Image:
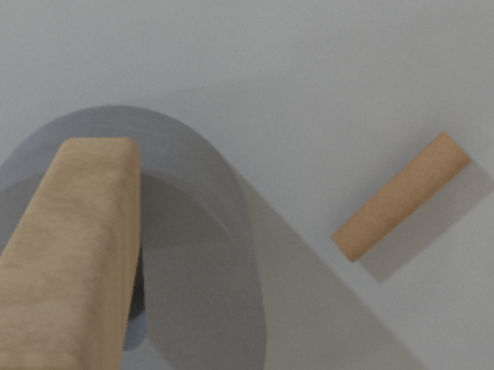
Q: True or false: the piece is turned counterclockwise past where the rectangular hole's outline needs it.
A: False

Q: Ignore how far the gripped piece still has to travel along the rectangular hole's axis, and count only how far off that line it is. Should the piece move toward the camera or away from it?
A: away

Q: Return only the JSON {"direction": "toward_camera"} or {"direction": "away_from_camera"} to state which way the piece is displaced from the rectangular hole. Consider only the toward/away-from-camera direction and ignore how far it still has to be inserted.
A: {"direction": "toward_camera"}

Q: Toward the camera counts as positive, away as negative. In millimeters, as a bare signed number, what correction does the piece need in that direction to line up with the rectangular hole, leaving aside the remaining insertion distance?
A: -21
